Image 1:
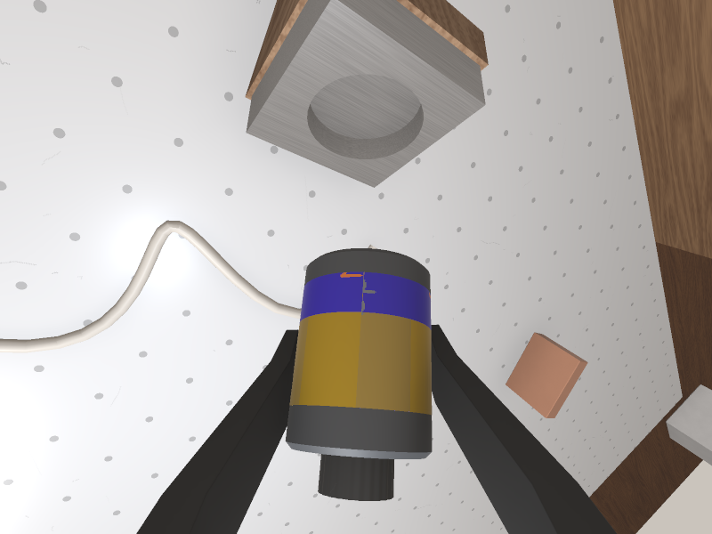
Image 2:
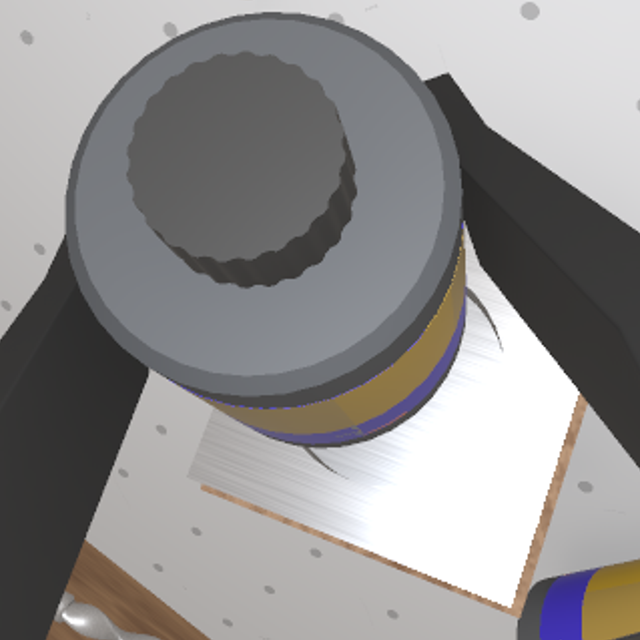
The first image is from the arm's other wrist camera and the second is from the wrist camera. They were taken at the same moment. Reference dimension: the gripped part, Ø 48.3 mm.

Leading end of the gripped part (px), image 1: [368, 272]
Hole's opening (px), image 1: [365, 122]
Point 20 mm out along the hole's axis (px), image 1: [364, 157]
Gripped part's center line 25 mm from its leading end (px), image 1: [364, 335]
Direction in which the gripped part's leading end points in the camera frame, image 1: [0.06, -0.92, 0.38]
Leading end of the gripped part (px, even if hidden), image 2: [325, 306]
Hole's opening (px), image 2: [387, 368]
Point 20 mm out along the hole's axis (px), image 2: [376, 354]
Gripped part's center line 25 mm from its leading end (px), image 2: [303, 270]
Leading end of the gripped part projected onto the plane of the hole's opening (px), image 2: [380, 373]
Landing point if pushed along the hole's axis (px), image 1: [368, 121]

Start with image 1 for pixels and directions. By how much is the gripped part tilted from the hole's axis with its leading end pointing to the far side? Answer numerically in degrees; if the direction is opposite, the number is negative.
0.2

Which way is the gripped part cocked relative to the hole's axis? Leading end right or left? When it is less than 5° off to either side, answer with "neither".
neither

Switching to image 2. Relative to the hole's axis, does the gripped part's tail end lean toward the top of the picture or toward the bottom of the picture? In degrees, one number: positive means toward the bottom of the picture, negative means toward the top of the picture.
-0.5
